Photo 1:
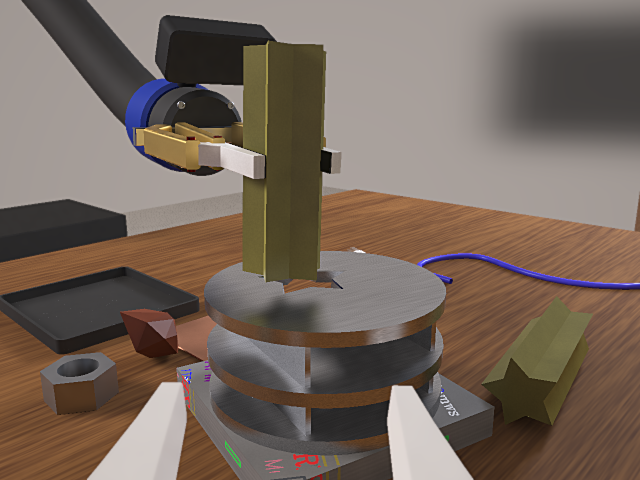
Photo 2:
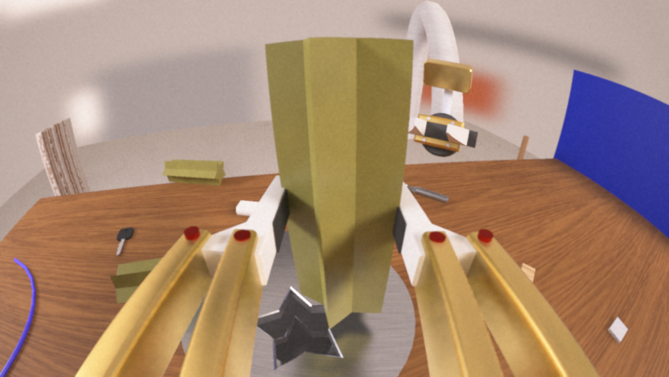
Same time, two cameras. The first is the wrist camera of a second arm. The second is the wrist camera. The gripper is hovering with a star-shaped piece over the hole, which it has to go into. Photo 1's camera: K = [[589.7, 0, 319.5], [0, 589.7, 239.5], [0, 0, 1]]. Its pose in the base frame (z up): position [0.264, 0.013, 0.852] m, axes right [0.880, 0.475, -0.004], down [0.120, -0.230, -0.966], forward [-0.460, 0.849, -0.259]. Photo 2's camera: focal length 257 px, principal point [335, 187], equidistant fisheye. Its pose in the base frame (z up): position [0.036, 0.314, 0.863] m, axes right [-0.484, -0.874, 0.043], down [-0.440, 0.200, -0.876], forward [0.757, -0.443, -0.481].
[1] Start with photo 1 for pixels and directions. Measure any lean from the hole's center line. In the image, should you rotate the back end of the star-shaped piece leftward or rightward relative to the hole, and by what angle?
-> Leftward, 2°
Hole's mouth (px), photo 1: [305, 278]
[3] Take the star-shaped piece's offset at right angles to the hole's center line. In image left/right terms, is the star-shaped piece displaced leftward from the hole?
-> Yes
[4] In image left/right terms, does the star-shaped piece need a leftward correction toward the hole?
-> No
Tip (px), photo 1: [284, 272]
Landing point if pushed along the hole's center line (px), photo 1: [284, 292]
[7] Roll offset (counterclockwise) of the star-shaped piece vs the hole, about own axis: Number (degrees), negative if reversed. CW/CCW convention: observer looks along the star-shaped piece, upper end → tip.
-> 2
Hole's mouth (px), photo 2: [299, 326]
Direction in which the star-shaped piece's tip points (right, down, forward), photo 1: [-0.03, 0.98, 0.19]
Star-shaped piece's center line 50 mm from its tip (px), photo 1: [285, 178]
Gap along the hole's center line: 11.3 mm
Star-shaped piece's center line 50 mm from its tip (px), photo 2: [343, 219]
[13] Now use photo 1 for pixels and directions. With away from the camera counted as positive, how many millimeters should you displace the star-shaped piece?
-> 24.0 mm
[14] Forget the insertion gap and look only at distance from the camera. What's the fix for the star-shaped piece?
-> Move it away from the camera.
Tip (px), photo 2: [343, 293]
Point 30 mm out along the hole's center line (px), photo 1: [305, 227]
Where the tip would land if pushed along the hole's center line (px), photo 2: [342, 305]
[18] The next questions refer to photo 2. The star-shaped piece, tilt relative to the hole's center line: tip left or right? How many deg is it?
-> Right, 4°
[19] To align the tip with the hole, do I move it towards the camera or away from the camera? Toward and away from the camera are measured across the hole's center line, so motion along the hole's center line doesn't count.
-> Towards
